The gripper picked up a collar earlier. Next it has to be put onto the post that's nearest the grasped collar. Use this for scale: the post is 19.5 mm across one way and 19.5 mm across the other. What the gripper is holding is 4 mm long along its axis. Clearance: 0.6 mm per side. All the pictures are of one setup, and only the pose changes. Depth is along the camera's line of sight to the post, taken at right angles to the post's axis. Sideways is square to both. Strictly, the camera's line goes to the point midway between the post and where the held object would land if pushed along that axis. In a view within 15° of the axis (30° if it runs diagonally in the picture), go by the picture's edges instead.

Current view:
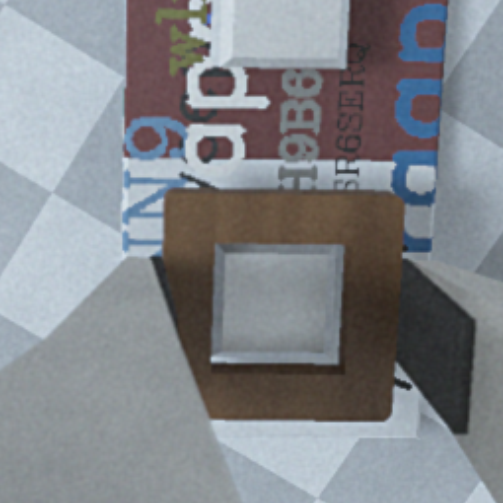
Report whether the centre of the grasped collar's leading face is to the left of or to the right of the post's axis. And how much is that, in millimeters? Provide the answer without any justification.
0.3 mm right

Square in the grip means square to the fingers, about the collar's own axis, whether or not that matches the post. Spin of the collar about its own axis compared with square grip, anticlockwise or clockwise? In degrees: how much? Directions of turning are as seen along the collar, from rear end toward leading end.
0°

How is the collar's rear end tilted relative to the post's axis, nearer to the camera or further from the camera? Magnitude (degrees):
0°

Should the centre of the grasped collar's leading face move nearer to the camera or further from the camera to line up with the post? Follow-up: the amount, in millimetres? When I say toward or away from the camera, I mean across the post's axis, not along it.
0.5 mm further
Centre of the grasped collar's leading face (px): x=275, y=300

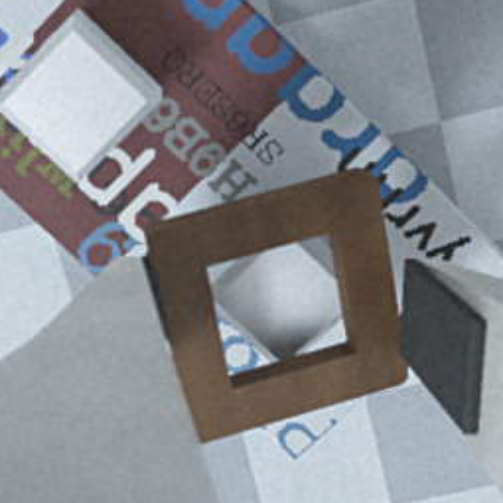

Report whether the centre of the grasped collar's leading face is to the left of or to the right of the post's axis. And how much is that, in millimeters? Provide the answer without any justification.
1.5 mm left

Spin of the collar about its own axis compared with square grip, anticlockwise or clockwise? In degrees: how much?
13° anticlockwise

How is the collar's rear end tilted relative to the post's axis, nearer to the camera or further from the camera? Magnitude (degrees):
4° further

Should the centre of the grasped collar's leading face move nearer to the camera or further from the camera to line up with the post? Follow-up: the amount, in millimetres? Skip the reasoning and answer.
2.5 mm further
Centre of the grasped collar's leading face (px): x=274, y=300
